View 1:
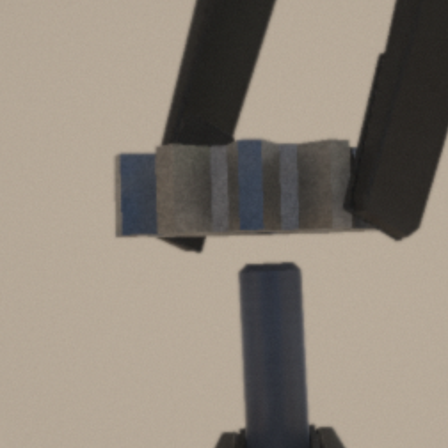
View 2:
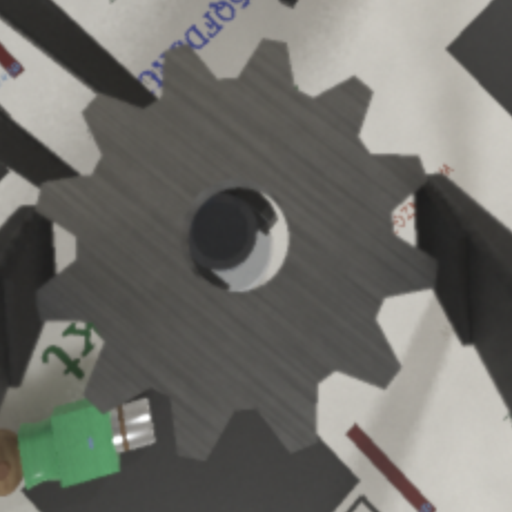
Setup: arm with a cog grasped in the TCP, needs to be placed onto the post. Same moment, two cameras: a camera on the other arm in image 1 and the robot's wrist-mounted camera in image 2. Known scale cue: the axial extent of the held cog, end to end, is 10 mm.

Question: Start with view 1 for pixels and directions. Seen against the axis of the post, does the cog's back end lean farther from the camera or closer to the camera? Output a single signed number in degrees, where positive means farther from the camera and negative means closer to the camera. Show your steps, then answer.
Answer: If it were straight, the cog would be seen about 92° from end-on
It's seen about 91° from end-on
Its back end leans 92 - 91 = 1° closer to the camera, so its leading end points farther from the camera
Final answer: -1
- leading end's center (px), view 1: [264, 232]
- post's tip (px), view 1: [269, 263]
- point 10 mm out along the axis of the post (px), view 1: [266, 189]
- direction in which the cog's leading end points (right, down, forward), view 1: [0.03, 1.00, -0.02]
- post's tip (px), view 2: [220, 231]
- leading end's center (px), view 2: [238, 238]
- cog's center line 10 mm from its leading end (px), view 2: [236, 235]
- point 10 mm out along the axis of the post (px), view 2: [219, 227]
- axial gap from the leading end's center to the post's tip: 4.2 mm
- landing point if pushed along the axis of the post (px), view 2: [238, 239]
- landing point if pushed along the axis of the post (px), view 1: [266, 263]

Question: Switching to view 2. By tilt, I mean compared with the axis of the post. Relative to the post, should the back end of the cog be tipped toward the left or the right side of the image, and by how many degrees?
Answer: Toward the right side, 2 degrees

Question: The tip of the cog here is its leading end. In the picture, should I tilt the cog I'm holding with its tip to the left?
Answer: Yes

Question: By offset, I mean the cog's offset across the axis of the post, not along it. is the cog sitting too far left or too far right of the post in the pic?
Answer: too far right
